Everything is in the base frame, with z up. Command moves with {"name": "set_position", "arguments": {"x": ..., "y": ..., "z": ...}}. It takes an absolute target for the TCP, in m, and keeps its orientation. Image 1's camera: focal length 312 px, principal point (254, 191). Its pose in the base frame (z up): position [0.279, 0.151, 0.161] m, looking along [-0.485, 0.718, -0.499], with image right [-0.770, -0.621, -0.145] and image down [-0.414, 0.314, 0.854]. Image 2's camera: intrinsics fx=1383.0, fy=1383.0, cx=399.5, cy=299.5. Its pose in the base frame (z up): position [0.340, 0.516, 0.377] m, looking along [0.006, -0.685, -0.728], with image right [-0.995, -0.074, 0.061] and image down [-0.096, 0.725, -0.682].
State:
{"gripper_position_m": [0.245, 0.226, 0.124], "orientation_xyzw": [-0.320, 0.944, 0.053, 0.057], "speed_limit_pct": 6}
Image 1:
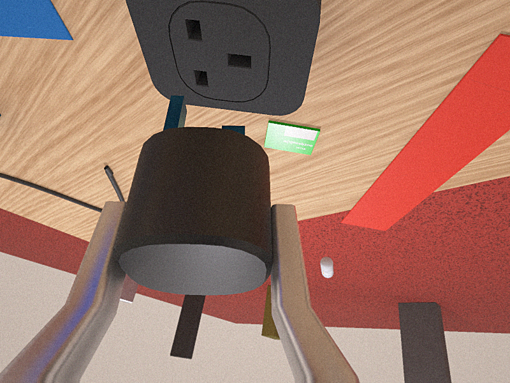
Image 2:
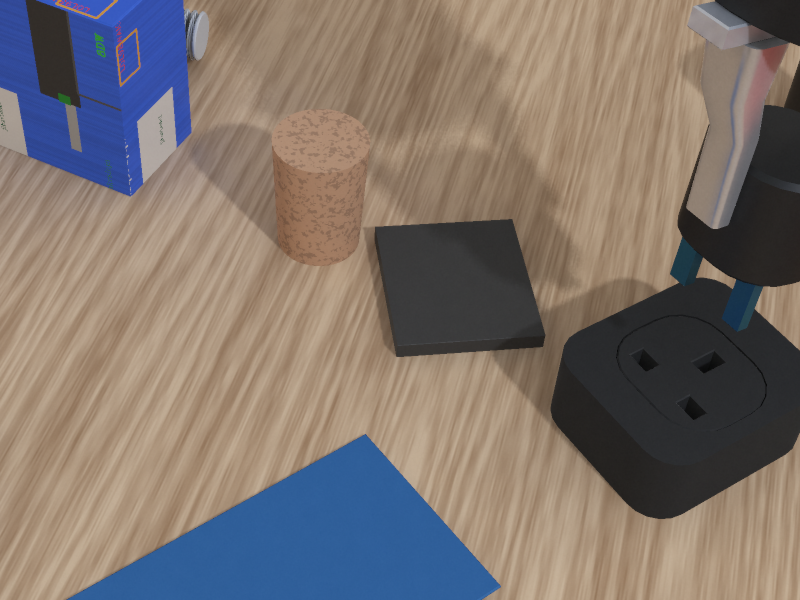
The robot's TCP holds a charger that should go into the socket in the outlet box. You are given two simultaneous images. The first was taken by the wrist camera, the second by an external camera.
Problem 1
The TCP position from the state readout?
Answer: [0.245, 0.226, 0.124]
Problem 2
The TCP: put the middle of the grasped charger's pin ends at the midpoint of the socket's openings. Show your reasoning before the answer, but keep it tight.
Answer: Now at [0.245, 0.226, 0.124]
Move by [0.004, 0.001, -0.035]
x: 0.245 + 0.004 = 0.249
y: 0.226 + 0.001 = 0.227
z: 0.124 - 0.035 = 0.089
So: {"name": "set_position", "arguments": {"x": 0.249, "y": 0.227, "z": 0.089}}
